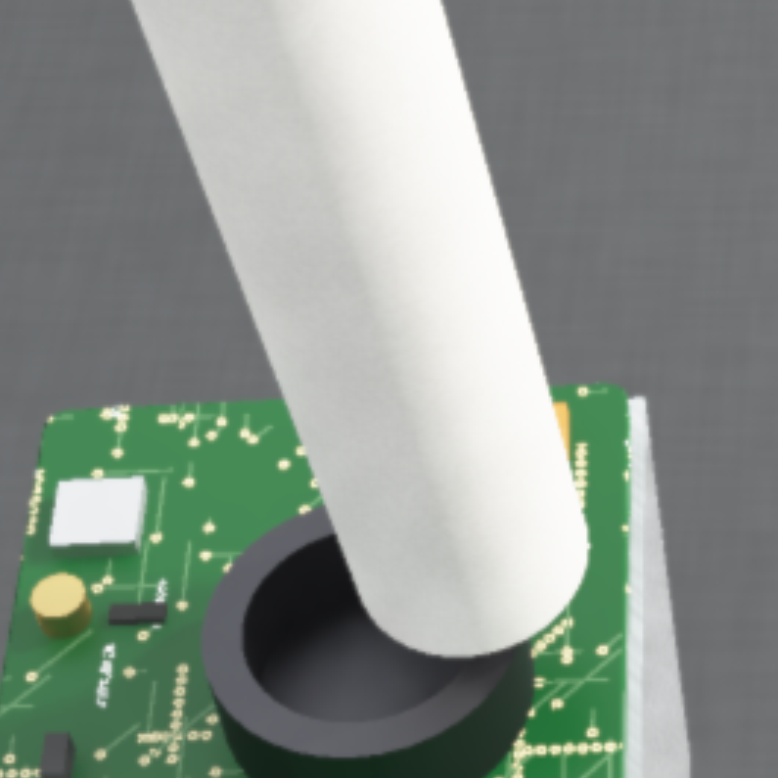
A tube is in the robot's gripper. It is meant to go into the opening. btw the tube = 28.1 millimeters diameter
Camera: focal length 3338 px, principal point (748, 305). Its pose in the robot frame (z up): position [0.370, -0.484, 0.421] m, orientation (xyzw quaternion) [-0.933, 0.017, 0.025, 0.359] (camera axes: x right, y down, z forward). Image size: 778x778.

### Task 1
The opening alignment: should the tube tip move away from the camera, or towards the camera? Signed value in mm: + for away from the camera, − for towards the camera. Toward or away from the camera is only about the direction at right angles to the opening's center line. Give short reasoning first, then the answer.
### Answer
Lower end at (472, 556), opening at (362, 622)
Gap along the axis ≈ 4.4 mm
Pushed straight in, it lands at (476, 578)
Its miss has a component of 17.6 px away from the camera
Scale that way ≈ 6.57 px/mm
Offset = 17.6 / 6.57 = 2.7 mm
Answer: -2.7
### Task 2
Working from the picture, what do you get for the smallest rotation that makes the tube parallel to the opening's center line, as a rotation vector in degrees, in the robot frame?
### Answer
[-4, 3, 0]
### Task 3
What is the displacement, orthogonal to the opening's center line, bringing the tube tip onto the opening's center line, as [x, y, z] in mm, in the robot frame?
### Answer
[-13.5, -5.8, 0.0]
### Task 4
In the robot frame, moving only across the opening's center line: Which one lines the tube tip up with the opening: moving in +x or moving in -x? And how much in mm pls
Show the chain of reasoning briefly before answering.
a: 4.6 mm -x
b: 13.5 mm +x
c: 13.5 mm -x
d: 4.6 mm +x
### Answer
Move right ≈ -14.4 mm, along [0.98, 0.22, 0.00]
Move away from the camera ≈ -2.7 mm, along [-0.22, 0.98, 0.00]
x: -14.4 × 0.98 + -2.7 × -0.22 = -13.5 mm
Answer: c
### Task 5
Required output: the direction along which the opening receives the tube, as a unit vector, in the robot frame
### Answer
[0.00, 0.00, -1.00]
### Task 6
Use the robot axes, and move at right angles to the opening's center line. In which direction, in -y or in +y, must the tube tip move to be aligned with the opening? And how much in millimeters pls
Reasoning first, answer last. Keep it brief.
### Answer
Move right ≈ -14.4 mm, along [0.98, 0.22, 0.00]
Move away from the camera ≈ -2.7 mm, along [-0.22, 0.98, 0.00]
y: -14.4 × 0.22 + -2.7 × 0.98 = -5.8 mm
Answer: -y, 5.8 mm
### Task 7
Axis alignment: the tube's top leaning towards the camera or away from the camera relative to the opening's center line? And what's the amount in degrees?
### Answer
Towards, 3°
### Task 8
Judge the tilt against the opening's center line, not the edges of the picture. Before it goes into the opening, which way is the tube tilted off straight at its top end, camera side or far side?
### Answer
Camera side
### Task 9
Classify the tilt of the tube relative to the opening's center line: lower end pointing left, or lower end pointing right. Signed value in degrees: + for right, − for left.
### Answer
+4
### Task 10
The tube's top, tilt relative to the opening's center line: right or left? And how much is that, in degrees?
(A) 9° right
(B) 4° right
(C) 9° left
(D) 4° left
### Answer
D
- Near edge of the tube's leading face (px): (494, 651)
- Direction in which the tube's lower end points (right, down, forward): [0.12, 0.61, 0.78]
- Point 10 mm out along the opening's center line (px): (350, 571)
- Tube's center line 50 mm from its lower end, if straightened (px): (416, 273)
